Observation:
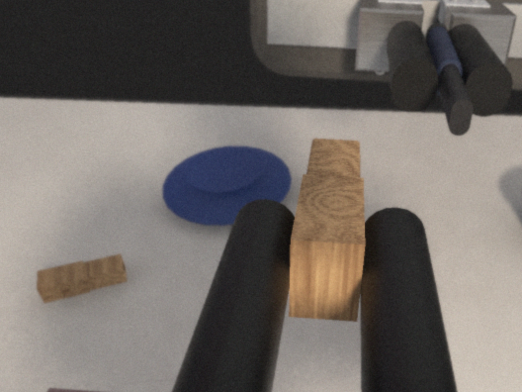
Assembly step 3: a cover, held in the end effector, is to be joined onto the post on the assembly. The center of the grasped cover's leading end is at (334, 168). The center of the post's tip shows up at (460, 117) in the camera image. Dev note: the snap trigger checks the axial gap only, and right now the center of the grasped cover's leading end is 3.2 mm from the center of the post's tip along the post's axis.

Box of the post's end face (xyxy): [448, 99, 473, 135]
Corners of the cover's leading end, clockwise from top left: (312, 137), (360, 140), (355, 197), (309, 195)
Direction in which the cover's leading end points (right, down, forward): [0.07, -0.55, 0.83]
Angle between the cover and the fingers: 0.0°
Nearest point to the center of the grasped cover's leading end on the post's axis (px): (462, 122)
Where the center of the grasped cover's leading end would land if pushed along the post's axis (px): (335, 163)
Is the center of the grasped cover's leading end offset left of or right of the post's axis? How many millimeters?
Left, 31.4 mm
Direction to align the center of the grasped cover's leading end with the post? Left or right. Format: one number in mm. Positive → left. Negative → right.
-31.4
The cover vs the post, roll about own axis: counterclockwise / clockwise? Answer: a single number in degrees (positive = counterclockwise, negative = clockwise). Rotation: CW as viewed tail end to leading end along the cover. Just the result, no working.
0.0
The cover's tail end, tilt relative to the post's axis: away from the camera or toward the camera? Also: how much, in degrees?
Away, 0.5°
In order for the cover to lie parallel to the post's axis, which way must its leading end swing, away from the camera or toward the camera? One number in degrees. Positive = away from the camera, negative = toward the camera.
0.5
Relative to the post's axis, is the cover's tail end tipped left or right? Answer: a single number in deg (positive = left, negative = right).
-2.6
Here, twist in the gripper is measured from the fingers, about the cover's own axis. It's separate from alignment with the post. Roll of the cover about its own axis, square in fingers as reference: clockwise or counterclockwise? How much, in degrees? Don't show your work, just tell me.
0.0°
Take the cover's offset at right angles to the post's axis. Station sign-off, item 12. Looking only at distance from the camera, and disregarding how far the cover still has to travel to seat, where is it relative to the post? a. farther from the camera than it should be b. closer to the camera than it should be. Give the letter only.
a
